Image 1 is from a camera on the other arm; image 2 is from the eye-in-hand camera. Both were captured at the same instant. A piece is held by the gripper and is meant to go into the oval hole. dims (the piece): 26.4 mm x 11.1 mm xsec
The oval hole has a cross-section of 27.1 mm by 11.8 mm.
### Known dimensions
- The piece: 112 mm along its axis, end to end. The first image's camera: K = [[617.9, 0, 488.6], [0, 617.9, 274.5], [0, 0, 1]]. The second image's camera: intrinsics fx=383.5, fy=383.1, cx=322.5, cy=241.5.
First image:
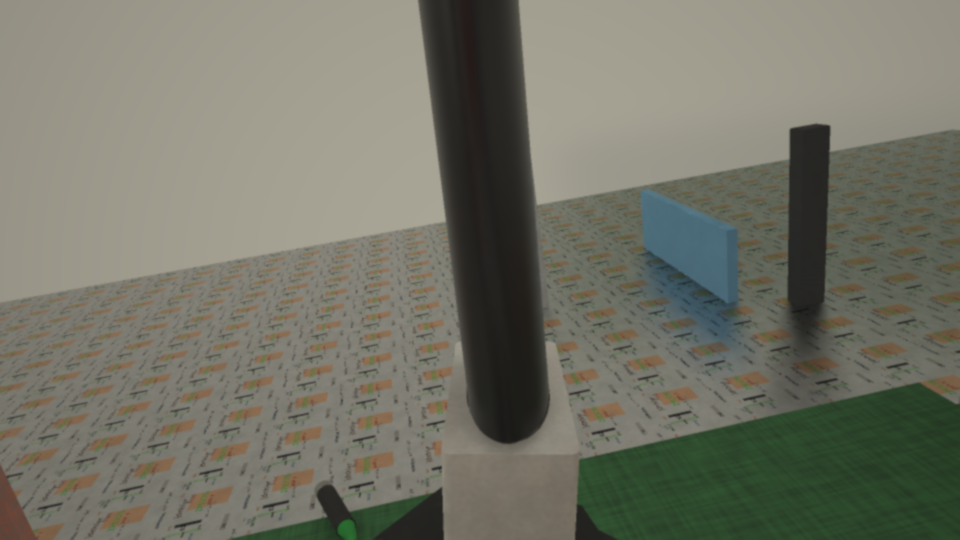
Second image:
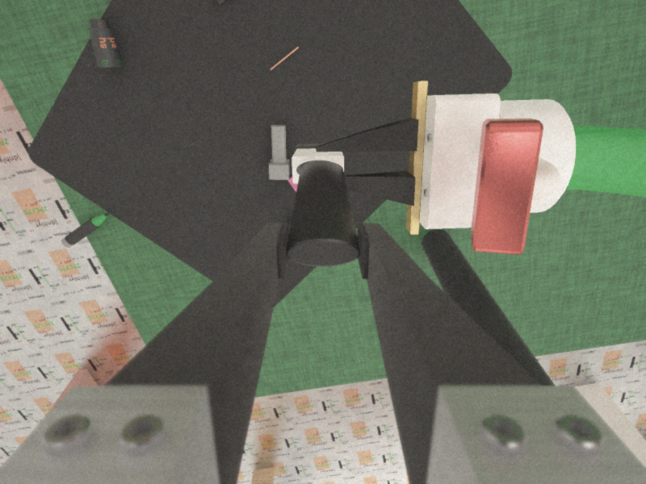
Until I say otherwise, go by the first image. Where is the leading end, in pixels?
(509, 391)

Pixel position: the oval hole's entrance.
(507, 388)

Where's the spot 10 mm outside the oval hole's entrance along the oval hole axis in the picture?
(508, 323)

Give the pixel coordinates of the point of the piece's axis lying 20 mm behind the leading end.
(495, 254)

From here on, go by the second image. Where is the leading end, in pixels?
(321, 169)

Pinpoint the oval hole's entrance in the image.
(318, 169)

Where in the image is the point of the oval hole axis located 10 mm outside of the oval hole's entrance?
(317, 172)

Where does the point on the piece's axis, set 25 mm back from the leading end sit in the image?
(321, 181)

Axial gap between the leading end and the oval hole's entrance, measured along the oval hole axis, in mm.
1 mm

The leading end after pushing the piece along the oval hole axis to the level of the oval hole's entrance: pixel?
(321, 169)

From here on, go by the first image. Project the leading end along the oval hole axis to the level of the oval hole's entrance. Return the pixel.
(509, 395)

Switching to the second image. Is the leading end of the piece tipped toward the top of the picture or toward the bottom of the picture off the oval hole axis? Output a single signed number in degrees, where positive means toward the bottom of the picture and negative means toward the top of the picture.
-5.7

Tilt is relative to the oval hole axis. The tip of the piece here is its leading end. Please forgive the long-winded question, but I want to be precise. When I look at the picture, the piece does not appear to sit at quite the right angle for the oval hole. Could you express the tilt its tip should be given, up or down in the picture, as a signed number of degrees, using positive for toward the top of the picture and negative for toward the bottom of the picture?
-5.7°

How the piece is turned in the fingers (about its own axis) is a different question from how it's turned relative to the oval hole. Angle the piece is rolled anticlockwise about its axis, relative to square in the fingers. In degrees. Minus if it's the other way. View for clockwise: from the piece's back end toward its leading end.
0.0

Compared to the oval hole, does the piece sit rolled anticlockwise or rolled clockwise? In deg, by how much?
1.3° clockwise

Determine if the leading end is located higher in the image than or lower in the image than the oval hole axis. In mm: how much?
0 mm
